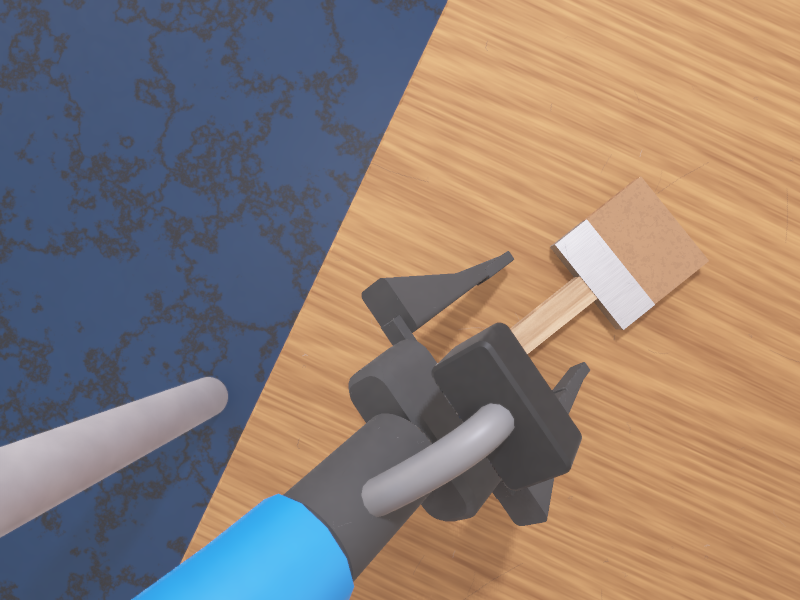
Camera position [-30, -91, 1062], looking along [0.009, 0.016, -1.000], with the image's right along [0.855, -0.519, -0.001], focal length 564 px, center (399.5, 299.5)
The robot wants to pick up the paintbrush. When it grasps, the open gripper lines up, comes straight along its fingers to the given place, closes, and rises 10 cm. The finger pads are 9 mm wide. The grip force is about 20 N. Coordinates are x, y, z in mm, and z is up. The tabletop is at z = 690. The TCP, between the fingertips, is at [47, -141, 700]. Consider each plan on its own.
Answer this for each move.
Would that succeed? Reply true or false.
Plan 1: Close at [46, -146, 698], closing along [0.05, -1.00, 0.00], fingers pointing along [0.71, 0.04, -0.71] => true
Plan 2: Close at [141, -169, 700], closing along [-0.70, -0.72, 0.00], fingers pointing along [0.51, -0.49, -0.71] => false
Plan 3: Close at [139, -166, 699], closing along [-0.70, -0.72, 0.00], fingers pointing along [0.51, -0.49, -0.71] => false
